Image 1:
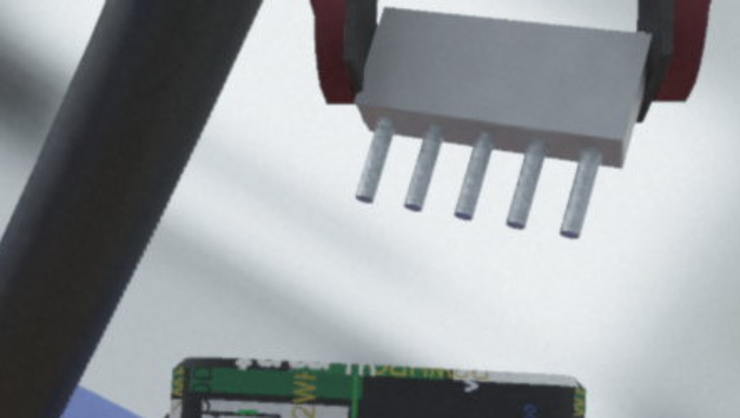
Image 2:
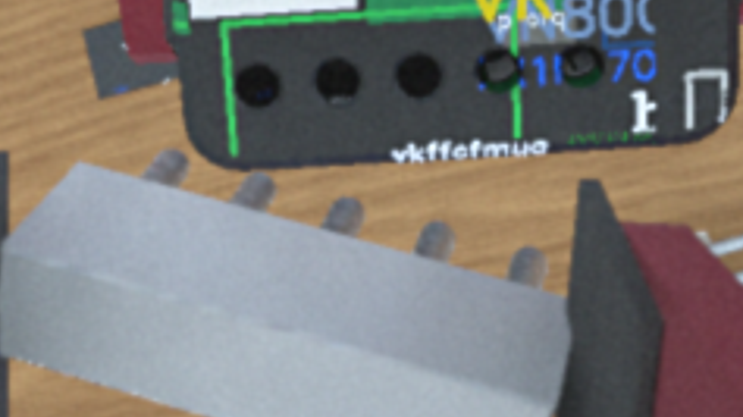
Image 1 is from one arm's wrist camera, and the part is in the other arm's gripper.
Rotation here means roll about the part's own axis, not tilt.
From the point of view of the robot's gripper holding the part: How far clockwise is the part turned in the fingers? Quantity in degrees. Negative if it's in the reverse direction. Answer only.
+8
